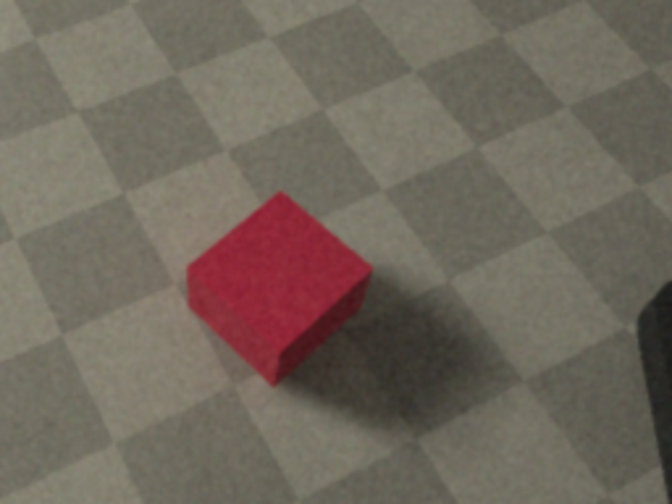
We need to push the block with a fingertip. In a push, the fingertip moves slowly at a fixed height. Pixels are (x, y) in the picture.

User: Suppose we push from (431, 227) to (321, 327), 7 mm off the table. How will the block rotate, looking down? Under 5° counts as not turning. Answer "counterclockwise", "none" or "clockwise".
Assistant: clockwise
